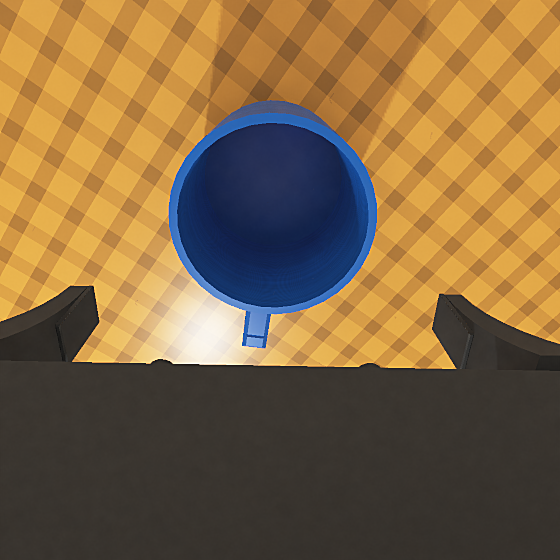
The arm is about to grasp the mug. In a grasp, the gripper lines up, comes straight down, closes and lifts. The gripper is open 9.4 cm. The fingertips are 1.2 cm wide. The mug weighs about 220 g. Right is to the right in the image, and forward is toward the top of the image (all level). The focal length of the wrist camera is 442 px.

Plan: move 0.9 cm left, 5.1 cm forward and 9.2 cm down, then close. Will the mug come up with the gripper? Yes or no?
No

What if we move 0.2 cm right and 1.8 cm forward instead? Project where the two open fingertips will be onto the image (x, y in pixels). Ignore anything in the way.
(94, 243) and (453, 252)

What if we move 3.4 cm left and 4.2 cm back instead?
(11, 423) and (308, 427)
